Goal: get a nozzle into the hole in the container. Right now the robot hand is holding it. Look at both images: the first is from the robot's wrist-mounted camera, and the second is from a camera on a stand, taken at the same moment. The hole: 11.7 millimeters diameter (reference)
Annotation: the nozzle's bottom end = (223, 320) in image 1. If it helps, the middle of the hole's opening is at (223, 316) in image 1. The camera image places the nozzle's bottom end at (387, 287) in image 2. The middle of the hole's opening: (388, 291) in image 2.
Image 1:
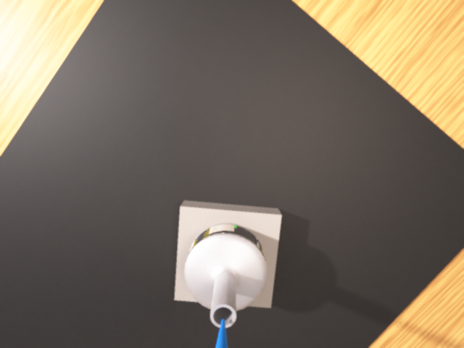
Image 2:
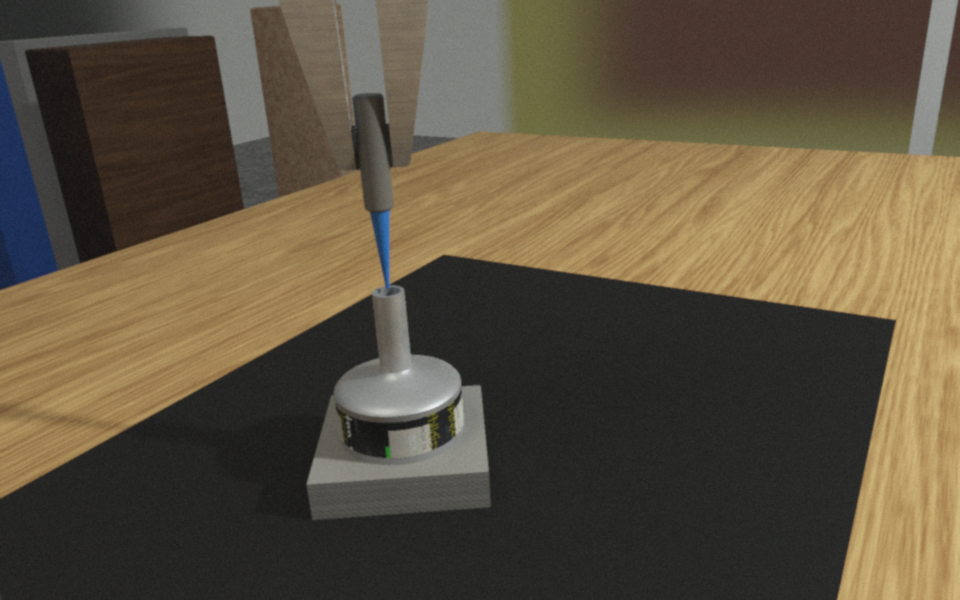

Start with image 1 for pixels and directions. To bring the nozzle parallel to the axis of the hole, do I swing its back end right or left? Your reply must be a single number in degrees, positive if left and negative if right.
0
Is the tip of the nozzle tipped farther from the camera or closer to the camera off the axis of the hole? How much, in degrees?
0°
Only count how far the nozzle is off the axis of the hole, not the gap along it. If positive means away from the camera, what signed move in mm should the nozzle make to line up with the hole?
-1.9 mm
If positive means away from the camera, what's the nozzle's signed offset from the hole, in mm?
+1.9 mm
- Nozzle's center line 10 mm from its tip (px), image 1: (222, 332)
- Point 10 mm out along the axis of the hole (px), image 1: (222, 328)
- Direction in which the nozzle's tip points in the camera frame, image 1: [0.00, -0.15, 0.99]
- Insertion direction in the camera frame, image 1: [0.00, -0.15, 0.99]
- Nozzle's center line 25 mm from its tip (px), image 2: (382, 237)
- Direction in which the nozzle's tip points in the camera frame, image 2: [0.05, 0.93, 0.37]
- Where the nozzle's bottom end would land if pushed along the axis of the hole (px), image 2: (387, 289)
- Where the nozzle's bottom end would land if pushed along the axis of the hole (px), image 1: (223, 319)
